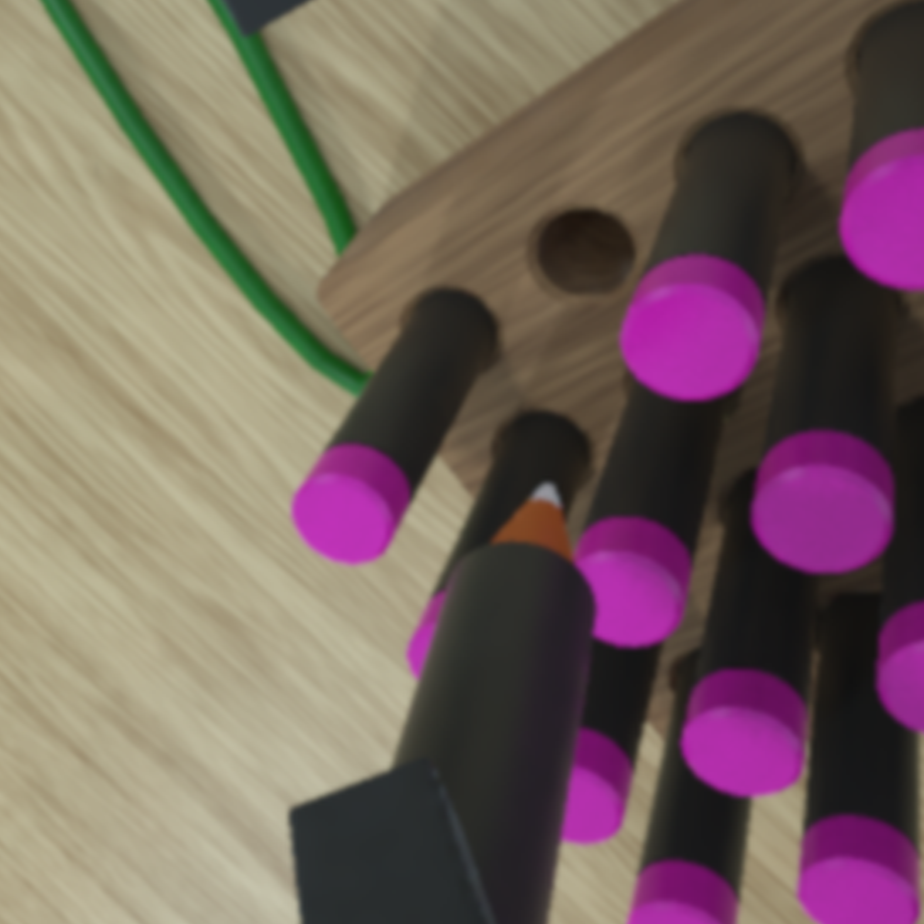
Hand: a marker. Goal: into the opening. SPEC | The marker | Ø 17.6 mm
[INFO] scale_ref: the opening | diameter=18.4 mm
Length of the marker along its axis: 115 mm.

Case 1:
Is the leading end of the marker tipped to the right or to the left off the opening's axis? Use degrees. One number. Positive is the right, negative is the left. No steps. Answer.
-4
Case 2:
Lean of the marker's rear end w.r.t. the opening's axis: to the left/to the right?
Right
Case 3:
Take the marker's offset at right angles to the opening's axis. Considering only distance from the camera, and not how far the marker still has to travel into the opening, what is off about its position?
It is too close to the camera
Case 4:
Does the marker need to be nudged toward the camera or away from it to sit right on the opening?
Away from it
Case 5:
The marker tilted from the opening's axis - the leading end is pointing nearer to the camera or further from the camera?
Further
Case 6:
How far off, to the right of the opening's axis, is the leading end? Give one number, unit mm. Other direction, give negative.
9
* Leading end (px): (547, 489)
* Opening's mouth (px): (583, 256)
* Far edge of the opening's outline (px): (566, 296)
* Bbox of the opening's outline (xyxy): [534, 210, 634, 300]
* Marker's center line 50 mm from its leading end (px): (493, 718)
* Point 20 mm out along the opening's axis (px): (563, 300)
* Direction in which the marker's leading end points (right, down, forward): [0.35, -0.44, 0.83]
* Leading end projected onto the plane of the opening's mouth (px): (642, 243)
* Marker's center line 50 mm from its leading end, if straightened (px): (456, 727)
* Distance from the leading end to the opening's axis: 11 mm
